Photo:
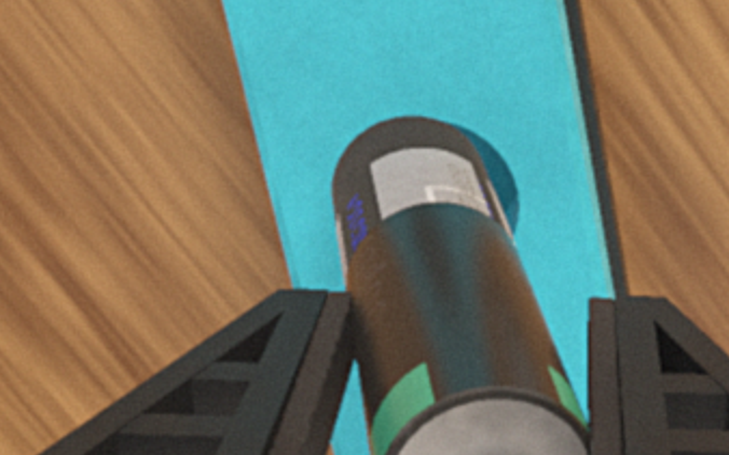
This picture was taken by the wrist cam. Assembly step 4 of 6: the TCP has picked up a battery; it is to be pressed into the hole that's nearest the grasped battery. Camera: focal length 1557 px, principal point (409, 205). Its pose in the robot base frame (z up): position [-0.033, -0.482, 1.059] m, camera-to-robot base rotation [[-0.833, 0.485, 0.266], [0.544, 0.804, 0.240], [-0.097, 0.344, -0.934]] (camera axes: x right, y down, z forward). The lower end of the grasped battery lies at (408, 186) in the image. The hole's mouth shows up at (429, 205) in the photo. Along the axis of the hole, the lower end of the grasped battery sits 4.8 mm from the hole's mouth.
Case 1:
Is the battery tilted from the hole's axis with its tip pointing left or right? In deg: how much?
12° left
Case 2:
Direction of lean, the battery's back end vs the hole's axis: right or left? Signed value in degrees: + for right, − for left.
+12
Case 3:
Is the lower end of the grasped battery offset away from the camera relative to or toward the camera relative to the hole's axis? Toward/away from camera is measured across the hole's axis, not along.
Toward
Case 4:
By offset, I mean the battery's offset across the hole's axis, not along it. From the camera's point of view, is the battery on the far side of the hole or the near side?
The near side
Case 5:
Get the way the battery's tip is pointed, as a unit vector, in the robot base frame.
[0.14, -0.15, -0.98]
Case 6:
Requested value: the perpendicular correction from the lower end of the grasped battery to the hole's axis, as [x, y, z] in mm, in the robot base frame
[0.6, 3.8, 0.0]
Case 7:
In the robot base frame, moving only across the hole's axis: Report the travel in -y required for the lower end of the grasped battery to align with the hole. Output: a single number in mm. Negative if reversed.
-3.8
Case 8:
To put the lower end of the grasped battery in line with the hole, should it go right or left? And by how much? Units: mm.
2.4 mm right
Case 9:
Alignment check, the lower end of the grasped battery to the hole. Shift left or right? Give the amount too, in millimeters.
2.4 mm right
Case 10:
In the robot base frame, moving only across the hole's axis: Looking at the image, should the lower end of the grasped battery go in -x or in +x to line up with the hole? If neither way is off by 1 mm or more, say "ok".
ok
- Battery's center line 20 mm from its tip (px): (434, 281)
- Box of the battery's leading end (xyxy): [331, 114, 485, 256]
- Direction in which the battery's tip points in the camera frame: [-0.10, -0.39, 0.92]
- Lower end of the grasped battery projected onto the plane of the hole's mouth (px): (413, 170)
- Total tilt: 12°
